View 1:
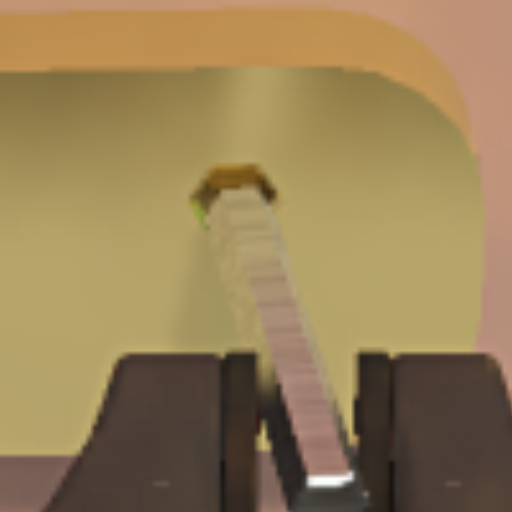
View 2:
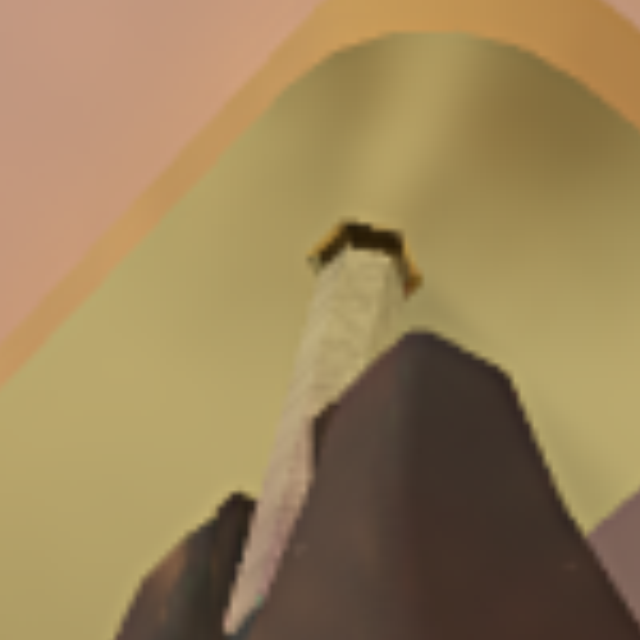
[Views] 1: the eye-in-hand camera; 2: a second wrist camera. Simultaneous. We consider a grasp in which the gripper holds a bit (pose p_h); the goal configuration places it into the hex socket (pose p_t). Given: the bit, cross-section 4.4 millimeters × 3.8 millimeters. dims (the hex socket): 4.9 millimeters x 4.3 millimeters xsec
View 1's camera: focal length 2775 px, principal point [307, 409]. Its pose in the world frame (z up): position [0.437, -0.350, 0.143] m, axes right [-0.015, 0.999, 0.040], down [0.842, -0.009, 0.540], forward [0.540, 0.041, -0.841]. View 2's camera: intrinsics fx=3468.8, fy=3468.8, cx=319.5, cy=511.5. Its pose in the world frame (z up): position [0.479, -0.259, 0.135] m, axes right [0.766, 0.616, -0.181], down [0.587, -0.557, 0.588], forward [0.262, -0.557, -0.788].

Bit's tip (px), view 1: [239, 213]
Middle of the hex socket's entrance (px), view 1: [235, 201]
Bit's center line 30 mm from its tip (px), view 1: [320, 476]
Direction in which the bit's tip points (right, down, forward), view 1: [-0.16, -0.52, 0.84]
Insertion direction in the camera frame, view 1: [-0.04, -0.54, 0.84]
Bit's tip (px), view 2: [362, 282]
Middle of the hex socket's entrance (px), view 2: [364, 268]
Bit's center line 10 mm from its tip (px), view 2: [339, 377]
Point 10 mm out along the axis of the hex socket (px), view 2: [328, 381]
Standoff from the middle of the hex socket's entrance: 1.5 mm
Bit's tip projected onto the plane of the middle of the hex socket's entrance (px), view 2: [367, 266]
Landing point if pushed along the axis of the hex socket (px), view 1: [238, 202]
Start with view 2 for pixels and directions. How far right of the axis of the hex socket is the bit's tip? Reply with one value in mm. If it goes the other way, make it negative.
+0.1
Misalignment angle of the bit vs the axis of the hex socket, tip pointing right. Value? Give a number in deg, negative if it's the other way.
-2
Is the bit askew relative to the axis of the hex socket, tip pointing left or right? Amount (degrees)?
Left, 2°
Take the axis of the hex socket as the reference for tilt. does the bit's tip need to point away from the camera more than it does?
no
